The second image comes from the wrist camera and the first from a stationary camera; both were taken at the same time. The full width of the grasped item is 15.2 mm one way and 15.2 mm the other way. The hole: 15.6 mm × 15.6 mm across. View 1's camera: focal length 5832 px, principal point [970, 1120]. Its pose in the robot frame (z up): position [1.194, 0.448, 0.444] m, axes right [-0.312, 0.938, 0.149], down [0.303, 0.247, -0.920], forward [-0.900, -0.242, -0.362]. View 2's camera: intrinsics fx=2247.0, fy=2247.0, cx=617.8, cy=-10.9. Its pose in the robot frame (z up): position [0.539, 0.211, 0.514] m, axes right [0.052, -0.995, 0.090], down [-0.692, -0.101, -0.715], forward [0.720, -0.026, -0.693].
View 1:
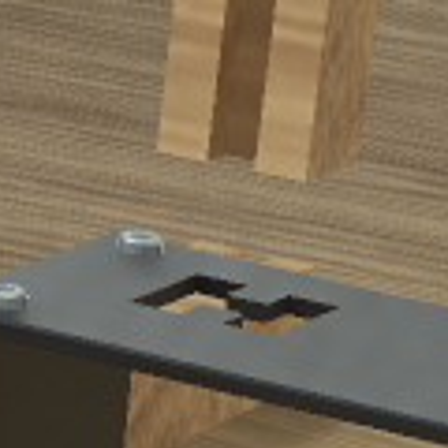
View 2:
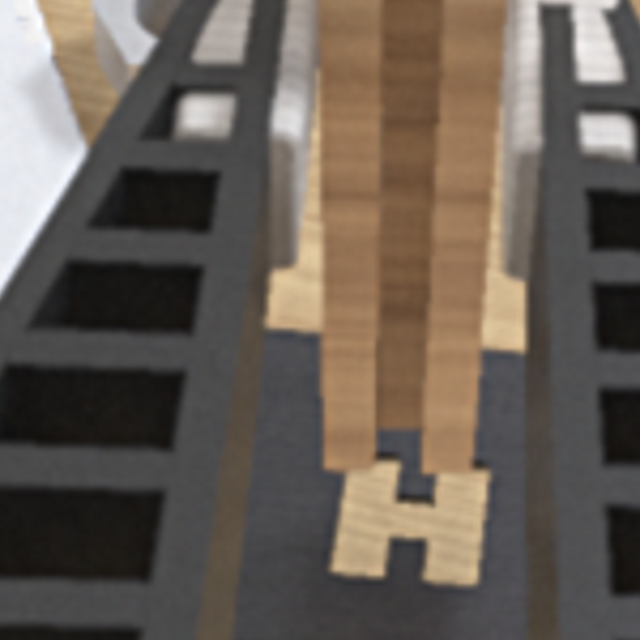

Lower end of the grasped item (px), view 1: [257, 156]
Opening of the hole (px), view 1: [235, 304]
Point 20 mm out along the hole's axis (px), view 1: [256, 104]
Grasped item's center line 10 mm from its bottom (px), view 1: [270, 54]
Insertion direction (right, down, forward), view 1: [-0.15, 0.92, 0.36]
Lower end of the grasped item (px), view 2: [400, 409]
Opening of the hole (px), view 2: [412, 515]
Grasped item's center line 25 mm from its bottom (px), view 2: [405, 270]
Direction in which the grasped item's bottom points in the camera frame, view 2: [-0.09, 0.68, 0.73]
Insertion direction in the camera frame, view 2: [-0.09, 0.72, 0.69]
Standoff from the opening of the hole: 15.7 mm
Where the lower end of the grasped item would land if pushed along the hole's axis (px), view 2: [397, 491]
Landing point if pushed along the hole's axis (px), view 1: [240, 313]

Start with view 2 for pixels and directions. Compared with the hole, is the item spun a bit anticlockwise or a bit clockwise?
anticlockwise

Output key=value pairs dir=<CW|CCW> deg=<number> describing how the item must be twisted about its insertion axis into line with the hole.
dir=CW deg=5

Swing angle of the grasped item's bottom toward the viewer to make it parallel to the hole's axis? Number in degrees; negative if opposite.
3

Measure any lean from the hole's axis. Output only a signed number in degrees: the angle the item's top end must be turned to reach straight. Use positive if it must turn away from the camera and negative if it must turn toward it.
3

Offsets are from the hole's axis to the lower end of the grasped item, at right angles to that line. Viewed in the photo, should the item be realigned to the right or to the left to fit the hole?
Right

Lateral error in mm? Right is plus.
-1.7 mm

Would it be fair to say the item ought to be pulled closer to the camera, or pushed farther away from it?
pulled
